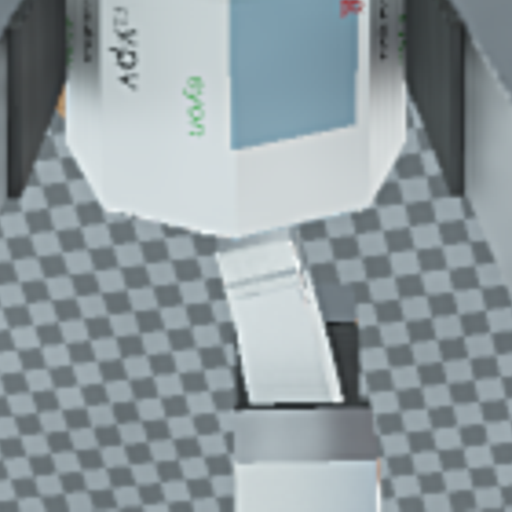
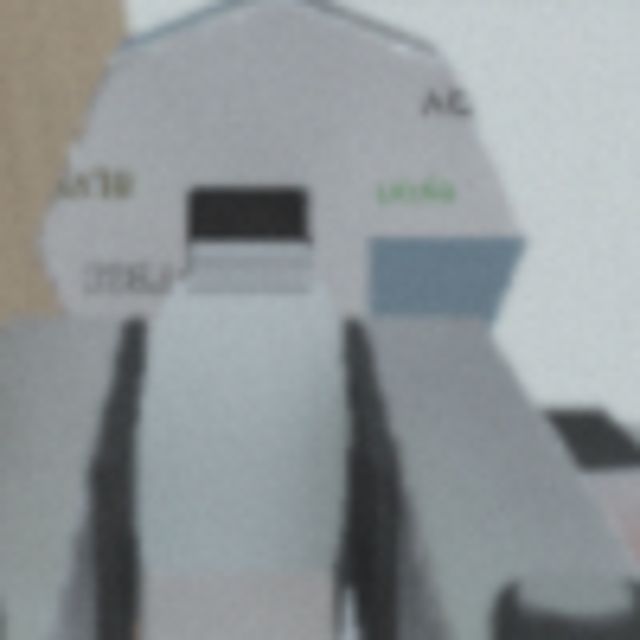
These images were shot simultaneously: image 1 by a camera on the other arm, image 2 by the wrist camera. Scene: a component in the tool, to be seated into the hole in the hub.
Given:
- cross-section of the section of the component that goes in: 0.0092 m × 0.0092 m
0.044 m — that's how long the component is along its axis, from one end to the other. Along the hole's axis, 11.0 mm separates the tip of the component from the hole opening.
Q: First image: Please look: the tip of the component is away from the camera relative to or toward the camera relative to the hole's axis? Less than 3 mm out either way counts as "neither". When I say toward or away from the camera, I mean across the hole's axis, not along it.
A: neither
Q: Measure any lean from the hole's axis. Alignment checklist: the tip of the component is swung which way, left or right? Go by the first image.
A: left
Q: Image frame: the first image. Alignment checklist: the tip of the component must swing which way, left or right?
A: right
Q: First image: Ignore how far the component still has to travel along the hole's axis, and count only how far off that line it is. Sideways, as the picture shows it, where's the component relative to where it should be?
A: Too far right
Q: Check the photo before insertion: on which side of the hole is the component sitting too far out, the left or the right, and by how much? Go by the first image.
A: The right, 2 mm
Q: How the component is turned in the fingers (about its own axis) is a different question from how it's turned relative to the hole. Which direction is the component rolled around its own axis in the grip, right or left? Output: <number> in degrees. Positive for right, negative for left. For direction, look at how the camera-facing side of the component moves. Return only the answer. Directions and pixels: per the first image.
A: 0
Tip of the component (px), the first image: (253, 223)
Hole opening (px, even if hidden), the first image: (239, 135)
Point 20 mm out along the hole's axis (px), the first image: (240, 294)
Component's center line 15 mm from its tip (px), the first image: (281, 337)
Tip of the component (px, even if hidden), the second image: (251, 296)
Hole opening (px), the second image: (248, 249)
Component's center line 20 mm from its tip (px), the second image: (246, 425)
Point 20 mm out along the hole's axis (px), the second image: (249, 300)
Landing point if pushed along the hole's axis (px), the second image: (250, 268)
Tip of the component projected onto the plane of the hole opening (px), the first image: (252, 136)
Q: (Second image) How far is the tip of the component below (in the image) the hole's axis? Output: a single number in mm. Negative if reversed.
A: 2
